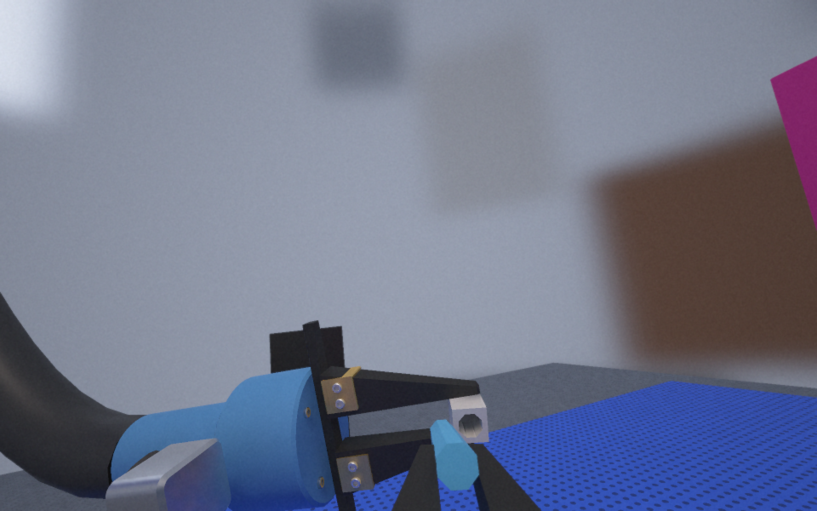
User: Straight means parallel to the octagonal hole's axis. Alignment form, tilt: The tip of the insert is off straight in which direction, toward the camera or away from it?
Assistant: The tip is off straight by 20° away from the camera.
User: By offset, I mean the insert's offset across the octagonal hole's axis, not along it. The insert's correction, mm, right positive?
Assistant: 13 mm
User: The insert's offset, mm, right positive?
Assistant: -13 mm
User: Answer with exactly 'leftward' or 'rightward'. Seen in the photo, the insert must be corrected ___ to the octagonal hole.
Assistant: rightward
